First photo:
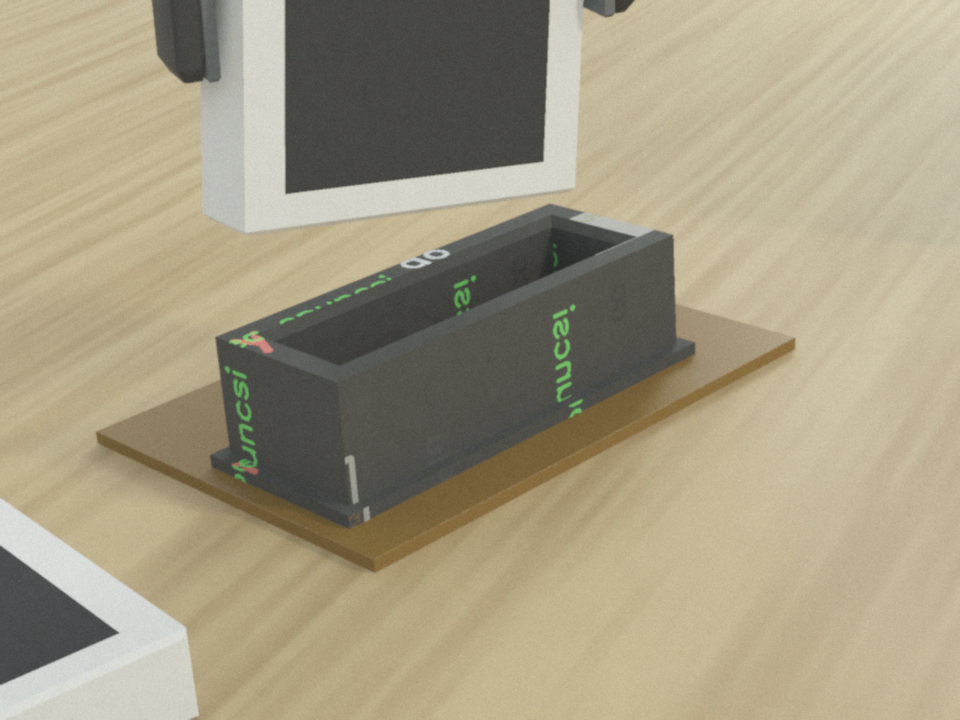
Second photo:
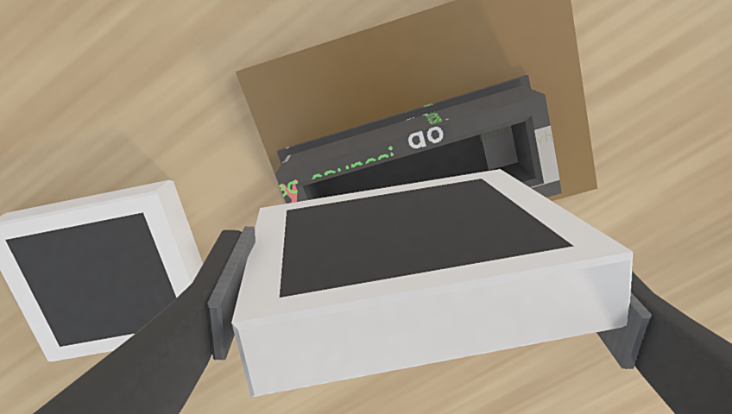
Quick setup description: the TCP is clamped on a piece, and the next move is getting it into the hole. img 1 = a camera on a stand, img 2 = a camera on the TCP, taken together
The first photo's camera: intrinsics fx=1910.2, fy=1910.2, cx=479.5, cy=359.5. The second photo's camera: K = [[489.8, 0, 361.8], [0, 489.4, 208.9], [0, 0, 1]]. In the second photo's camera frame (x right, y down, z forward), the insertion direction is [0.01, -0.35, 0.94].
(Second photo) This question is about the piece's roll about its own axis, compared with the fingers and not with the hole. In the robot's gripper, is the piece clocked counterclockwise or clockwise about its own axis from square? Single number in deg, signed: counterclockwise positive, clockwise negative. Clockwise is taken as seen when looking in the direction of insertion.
+9.5
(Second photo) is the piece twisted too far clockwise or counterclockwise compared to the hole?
clockwise
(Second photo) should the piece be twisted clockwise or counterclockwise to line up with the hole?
counterclockwise
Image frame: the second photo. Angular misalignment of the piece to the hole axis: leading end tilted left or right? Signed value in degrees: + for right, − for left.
-7.6
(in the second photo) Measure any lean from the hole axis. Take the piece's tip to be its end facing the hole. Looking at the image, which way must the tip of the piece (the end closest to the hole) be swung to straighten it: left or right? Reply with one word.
right
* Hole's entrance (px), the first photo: (454, 283)
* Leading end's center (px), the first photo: (396, 205)
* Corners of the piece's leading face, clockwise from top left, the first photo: (210, 219), (525, 178), (567, 192), (247, 236)
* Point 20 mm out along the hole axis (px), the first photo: (444, 147)
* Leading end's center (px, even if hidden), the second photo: (384, 212)
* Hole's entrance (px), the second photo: (419, 183)
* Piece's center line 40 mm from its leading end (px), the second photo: (430, 301)
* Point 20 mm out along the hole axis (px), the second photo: (429, 213)
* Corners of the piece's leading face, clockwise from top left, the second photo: (264, 209), (495, 172), (497, 214), (273, 252)
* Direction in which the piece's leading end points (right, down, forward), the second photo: [-0.12, -0.32, 0.94]
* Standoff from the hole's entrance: 14.1 mm
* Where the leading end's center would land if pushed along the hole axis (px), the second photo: (382, 191)
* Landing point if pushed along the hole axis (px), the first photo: (404, 301)
